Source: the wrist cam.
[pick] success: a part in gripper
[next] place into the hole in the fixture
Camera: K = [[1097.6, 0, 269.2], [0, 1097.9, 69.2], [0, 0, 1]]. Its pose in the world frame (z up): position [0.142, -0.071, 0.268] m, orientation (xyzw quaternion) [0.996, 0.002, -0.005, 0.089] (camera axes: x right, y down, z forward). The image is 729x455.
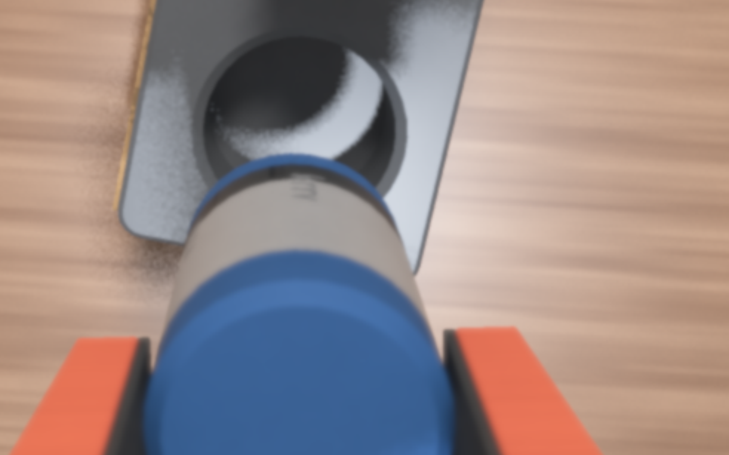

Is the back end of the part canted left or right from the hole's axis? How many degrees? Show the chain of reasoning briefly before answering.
Leading end at [292, 253]
50 mm back along its center line: [298, 414]
If it were straight, that would be at [298, 413]
The difference has a component of 0.7 px right
At about 9.34 px/mm, that's 0.7 / 9.34 = 0.1 mm
Its back end leans asin(0.1 / 50) = 0° that way
=> 0 deg

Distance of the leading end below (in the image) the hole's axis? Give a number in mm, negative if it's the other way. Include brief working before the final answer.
Leading end at [292, 253], hole at [299, 134]
Gap along the axis ≈ 40.1 mm
Pushed straight in, it lands at [290, 180]
Its miss has a component of 46.3 px down in the image
Scale that way ≈ 5.18 px/mm
Offset = 46.3 / 5.18 = 8.9 mm
=> 8.9

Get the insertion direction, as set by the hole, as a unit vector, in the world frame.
[0.00, 0.00, -1.00]

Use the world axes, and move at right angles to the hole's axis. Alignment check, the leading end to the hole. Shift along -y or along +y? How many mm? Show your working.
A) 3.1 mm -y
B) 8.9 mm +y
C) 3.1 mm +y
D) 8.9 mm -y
Move right ≈ 1.6 mm, along [1.00, 0.00, 0.00]
Move down in the image ≈ -8.9 mm, along [0.00, -1.00, 0.00]
y: 1.6 × 0.0 + -8.9 × -1.0 = 8.9 mm
=> B

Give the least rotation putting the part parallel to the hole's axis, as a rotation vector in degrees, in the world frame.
[0, 0, 0]

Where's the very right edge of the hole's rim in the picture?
[396, 134]

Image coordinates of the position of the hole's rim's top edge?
[300, 38]

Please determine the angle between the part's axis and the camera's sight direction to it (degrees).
20

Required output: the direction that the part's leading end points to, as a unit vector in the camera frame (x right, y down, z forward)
[0.01, -0.18, 0.98]

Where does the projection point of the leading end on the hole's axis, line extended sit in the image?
[304, 197]
